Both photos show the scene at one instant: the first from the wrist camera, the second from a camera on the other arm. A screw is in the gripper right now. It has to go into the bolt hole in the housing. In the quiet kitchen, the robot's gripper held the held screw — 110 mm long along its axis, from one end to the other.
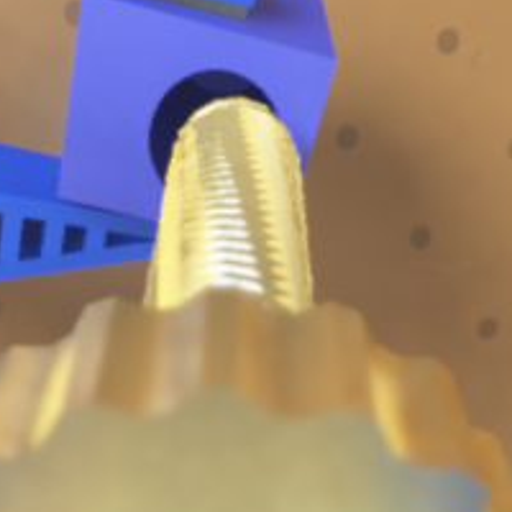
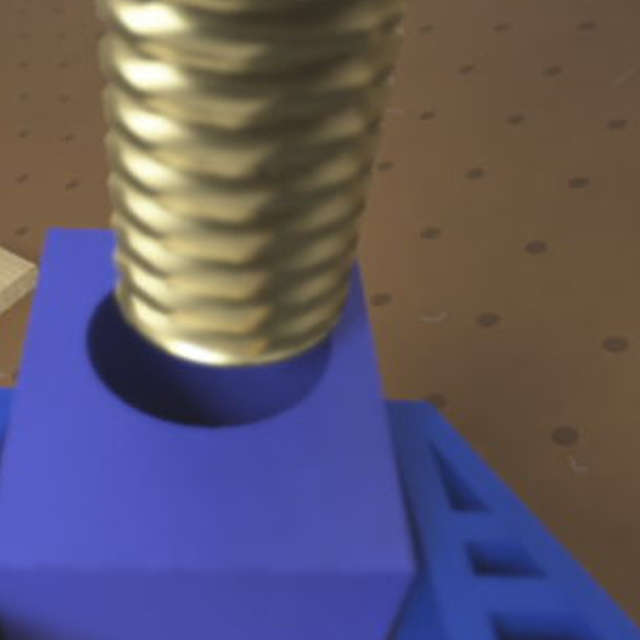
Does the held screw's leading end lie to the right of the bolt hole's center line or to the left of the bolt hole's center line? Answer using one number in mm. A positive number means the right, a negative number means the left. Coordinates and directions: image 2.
1.7
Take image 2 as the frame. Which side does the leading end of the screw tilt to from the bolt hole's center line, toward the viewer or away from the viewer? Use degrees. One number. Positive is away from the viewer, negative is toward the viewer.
0
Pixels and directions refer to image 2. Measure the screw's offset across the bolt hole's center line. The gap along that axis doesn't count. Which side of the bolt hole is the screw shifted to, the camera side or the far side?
The far side, 3.7 mm.
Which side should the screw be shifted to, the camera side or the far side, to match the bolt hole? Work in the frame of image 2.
The camera side, 3.7 mm.
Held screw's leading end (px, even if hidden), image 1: (234, 165)
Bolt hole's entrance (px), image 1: (215, 143)
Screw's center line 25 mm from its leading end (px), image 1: (232, 228)
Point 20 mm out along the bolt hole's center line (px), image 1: (211, 190)
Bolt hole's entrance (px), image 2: (209, 335)
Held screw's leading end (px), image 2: (231, 293)
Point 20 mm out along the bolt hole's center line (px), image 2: (219, 105)
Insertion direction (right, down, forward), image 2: [-0.03, 0.61, 0.79]
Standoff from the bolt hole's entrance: 1.6 mm
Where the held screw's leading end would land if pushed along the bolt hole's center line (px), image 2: (230, 308)
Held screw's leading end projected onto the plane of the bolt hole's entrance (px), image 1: (235, 162)
